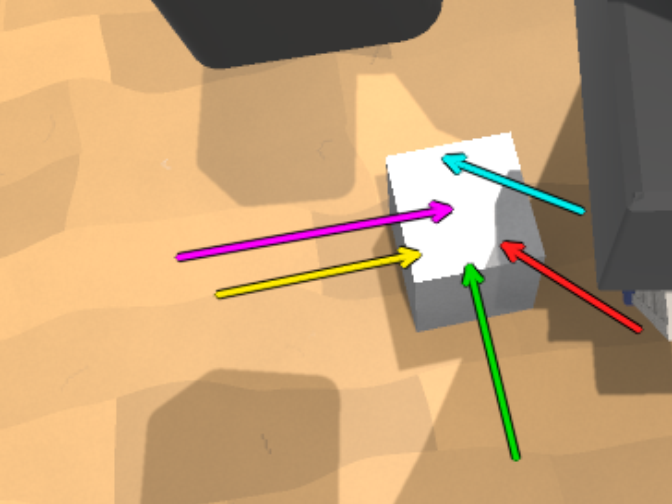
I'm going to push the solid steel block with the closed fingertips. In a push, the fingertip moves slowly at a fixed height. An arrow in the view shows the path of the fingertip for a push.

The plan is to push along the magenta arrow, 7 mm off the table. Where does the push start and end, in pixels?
From (179, 257) to (448, 209)

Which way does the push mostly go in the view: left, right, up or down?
right

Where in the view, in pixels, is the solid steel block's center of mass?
(461, 235)

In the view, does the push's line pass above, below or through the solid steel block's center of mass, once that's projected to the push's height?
Above it

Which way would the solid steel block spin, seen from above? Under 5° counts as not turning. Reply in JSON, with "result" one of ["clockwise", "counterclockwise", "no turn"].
{"result": "clockwise"}
